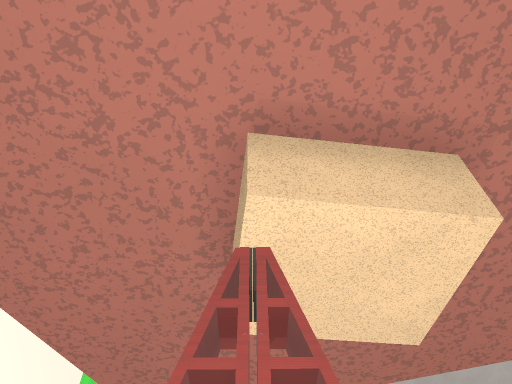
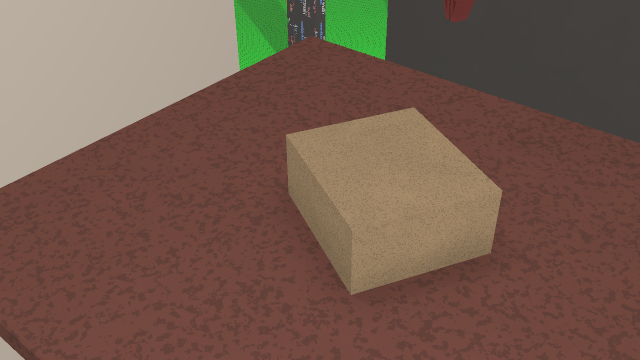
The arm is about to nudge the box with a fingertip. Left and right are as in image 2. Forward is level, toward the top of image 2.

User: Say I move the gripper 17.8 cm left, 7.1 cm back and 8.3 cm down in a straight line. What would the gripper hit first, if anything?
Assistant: Nothing
